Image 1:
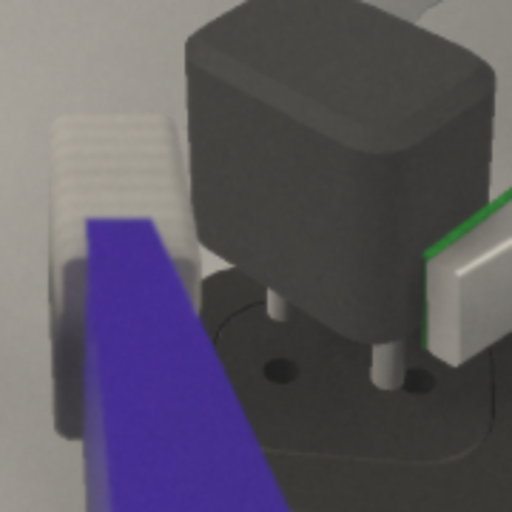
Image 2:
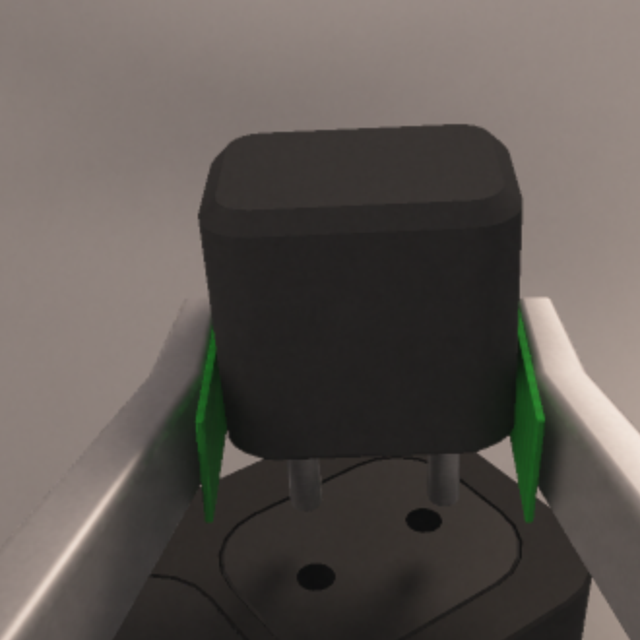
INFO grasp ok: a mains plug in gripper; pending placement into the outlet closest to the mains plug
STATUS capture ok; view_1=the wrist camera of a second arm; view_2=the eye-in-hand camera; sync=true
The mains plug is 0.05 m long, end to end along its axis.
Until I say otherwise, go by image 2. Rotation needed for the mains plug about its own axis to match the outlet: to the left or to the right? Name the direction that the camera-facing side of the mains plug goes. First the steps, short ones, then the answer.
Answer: Across its tip, its midline runs from (291, 504) to (459, 497)
Matched to the outlet, that would run from (306, 537) to (439, 466)
So it's rolled about 37° to the left
Answer: right
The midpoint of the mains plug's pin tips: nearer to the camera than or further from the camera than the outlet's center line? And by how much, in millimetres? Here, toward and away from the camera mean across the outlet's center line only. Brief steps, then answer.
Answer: Image 2: tip at (375, 501), outlet at (371, 547)
Image 1: tip at (333, 346), outlet at (348, 375)
Let g be the gap along the axis, d the offset away from image 2's camera, and s the offset to the right in image 2
s ≈ 0.4 mm
In image 2 it looks 6.4 mm out along the axis: 0.73 g + 0.69 d = 6.4
In image 1 it looks 3.9 mm out along the axis: 0.74 g - 0.5 d + 0.45 s = 3.9
Solving: g = 6.6 mm, d = 2.3 mm
Answer: further, 2.3 mm
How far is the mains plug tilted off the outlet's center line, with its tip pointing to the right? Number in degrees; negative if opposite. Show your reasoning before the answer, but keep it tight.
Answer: Tip at (375, 501)
50 mm back along its center line: (358, 167)
If it were straight, that would be at (380, 167)
The difference has a component of 21.1 px to the left
At about 8.76 px/mm, that's 21.1 / 8.76 = 2.4 mm
Its upper end leans asin(2.4 / 50) = 3° that way, so its tip points to the right
Answer: 3
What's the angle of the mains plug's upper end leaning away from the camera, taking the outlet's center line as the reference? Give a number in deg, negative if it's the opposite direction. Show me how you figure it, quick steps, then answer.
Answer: Tip at (375, 501)
50 mm back along its center line: (358, 167)
If it were straight, that would be at (380, 167)
The difference has a component of 0.7 px further from the camera
At about 3.67 px/mm, that's 0.7 / 3.67 = 0.2 mm
Its upper end leans asin(0.2 / 50) = 0° that way
Answer: 0
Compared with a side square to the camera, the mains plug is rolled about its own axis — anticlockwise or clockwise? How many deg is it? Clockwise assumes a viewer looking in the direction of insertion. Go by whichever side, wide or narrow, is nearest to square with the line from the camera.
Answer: clockwise, 1°
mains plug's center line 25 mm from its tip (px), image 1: (334, 205)
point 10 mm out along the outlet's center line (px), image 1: (346, 321)
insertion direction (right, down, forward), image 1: [0.11, 0.89, 0.43]
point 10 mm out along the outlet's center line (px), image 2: (372, 493)
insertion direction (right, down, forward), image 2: [0.00, 0.83, 0.56]
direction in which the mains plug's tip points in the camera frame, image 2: [0.05, 0.83, 0.55]
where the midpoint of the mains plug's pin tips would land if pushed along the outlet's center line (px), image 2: (374, 536)
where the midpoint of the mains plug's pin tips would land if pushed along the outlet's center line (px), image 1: (335, 382)
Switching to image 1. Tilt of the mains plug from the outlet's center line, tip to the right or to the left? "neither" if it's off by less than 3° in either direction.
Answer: neither
